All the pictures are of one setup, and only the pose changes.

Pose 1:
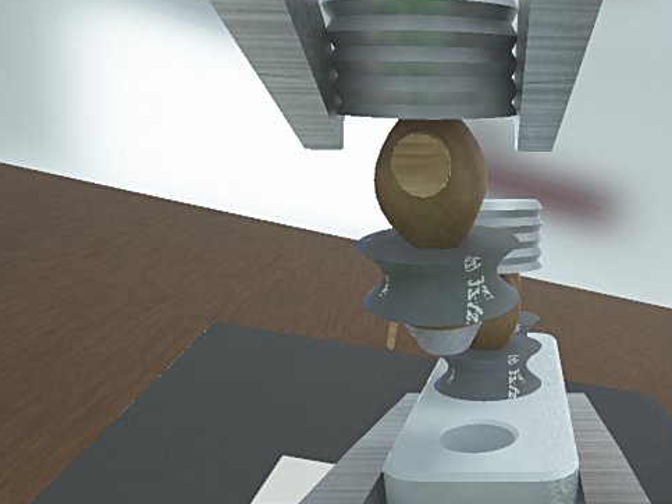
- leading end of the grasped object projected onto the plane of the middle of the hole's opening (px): (450, 436)
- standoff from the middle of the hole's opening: 21.3 mm

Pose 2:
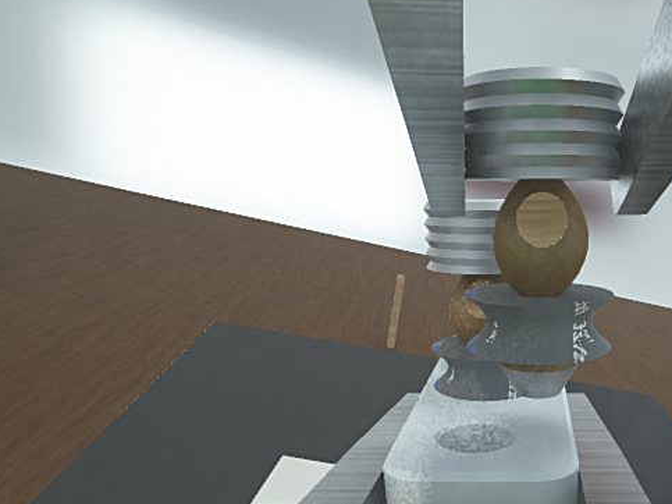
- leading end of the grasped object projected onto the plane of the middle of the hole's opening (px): (538, 432)
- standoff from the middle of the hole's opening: 10.1 mm

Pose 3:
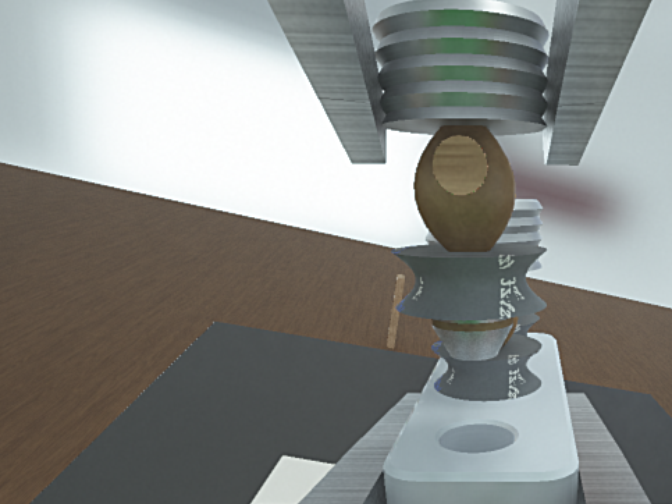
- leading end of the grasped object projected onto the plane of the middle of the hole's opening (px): (477, 434)
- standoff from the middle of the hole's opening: 19.1 mm

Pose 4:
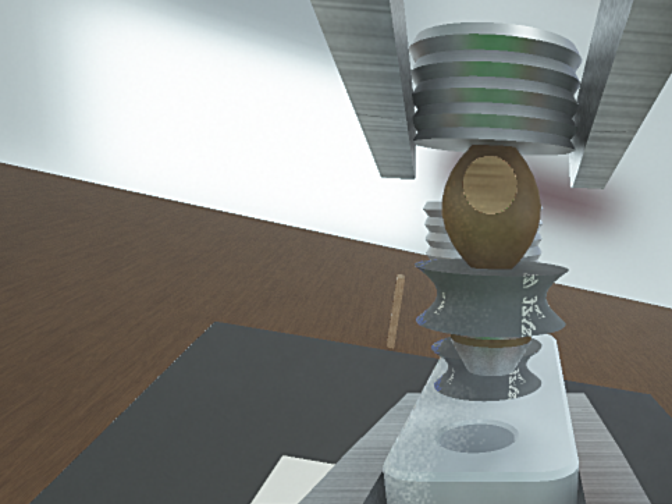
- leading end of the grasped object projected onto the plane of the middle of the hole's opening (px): (492, 435)
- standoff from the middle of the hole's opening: 15.8 mm

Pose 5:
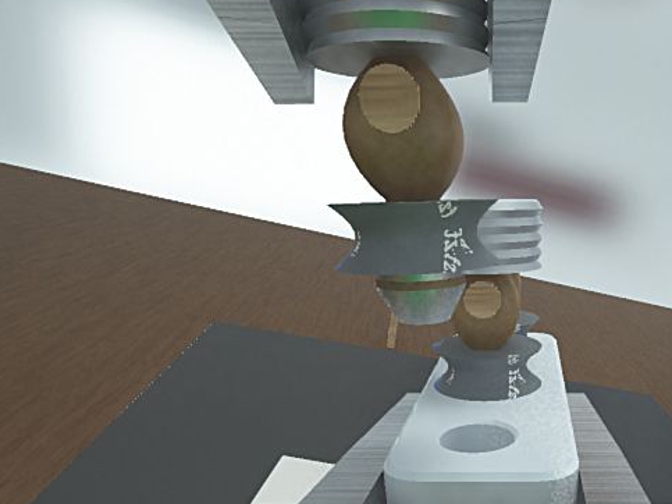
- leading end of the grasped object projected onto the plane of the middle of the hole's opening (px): (433, 447)
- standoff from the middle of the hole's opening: 28.3 mm

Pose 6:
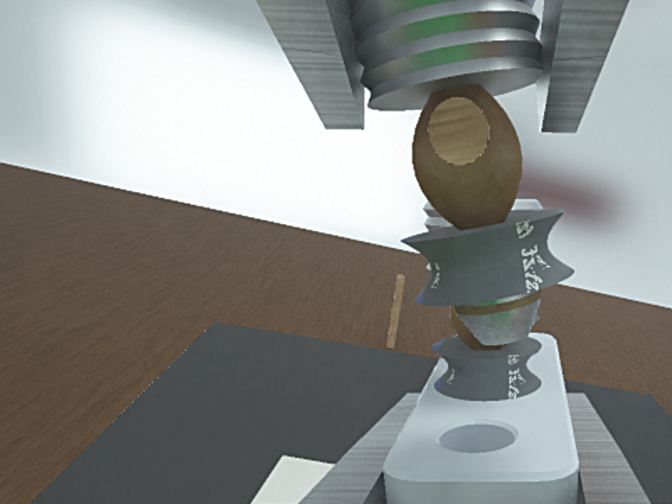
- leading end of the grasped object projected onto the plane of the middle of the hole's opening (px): (506, 447)
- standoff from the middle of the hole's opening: 24.5 mm

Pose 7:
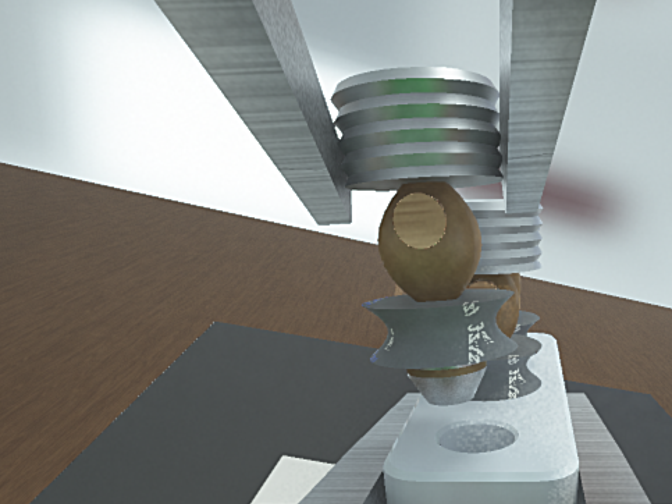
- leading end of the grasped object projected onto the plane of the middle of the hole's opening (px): (452, 437)
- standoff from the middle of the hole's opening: 9.5 mm

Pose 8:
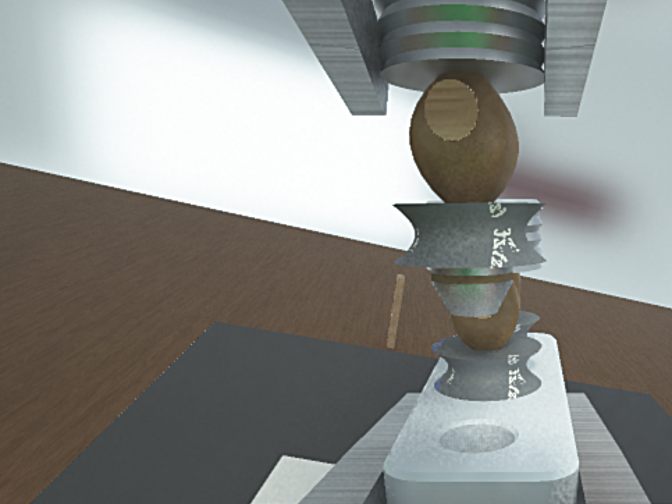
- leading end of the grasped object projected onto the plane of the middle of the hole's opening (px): (478, 430)
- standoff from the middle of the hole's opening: 27.7 mm
